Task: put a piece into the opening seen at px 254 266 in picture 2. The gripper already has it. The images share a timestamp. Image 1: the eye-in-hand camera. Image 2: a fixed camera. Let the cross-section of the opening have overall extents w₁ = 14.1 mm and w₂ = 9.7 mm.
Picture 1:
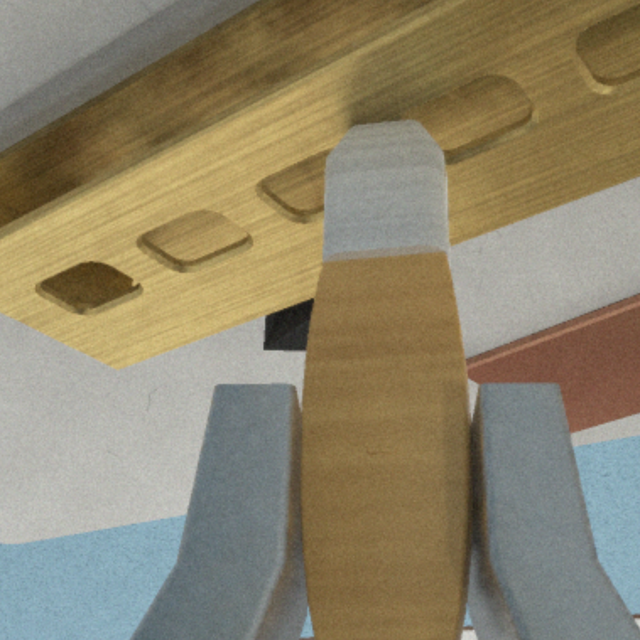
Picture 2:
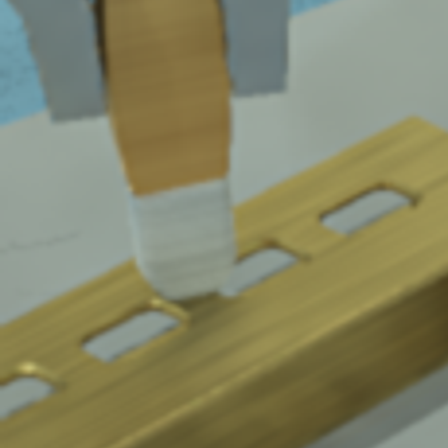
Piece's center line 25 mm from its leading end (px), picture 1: (387, 322)
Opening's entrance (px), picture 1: (467, 122)
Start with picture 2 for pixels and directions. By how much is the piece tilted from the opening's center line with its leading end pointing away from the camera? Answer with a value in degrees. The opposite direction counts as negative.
1
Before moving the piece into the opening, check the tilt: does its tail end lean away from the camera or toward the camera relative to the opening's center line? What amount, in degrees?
1° toward
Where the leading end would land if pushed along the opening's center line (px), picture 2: (190, 286)
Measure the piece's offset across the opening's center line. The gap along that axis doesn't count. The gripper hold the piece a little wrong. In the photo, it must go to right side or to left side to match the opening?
Right side
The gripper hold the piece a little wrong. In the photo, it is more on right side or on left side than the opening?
Left side
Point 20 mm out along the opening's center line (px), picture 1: (475, 265)
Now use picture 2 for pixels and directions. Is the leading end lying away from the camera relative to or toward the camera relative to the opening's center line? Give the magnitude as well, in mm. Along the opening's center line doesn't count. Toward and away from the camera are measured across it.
3 mm toward
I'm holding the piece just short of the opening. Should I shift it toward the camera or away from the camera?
I should shift it away from the camera.
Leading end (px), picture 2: (190, 285)
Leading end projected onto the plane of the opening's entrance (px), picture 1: (387, 138)
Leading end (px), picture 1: (387, 139)
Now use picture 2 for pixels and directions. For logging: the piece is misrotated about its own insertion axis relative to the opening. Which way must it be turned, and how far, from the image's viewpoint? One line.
counterclockwise 25 degrees
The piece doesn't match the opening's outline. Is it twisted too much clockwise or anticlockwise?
clockwise
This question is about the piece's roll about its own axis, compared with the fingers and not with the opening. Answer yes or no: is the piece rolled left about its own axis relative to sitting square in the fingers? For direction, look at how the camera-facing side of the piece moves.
No
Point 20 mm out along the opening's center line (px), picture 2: (240, 150)
